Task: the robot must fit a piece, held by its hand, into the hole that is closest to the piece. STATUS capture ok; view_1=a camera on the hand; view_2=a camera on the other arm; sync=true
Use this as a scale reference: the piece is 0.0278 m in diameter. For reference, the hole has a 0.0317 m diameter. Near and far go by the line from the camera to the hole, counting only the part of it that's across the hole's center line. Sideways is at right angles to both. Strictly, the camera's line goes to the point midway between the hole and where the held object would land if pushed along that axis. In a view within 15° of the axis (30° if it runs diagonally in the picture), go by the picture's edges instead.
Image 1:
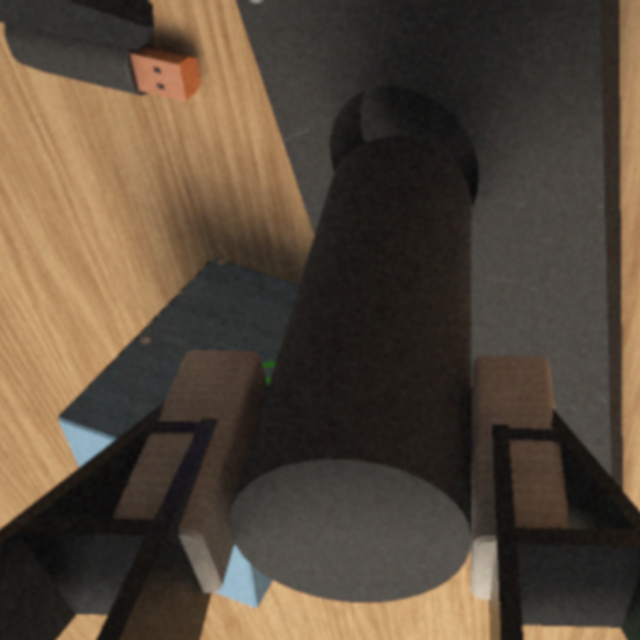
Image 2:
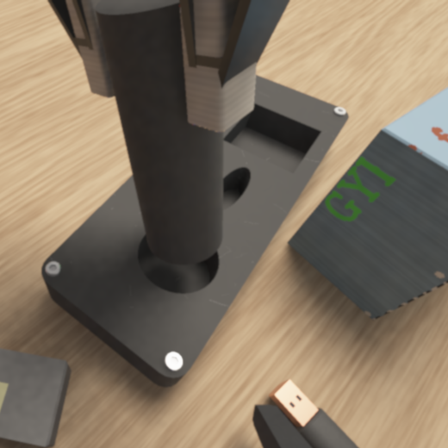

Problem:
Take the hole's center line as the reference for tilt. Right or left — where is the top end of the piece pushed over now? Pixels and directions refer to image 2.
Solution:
It is pushed over to the left.
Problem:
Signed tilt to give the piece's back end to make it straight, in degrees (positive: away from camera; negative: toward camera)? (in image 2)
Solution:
-6°
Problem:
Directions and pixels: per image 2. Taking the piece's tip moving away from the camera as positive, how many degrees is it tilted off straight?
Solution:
-6°
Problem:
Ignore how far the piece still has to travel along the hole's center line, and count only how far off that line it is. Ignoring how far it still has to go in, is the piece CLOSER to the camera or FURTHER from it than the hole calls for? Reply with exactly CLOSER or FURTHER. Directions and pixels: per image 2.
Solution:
FURTHER
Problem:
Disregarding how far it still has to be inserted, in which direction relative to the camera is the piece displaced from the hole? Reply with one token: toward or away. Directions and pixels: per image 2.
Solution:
away
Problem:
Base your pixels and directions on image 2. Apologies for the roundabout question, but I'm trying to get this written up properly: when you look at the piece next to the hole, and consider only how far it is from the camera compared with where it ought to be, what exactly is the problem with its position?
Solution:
It's too far from the camera
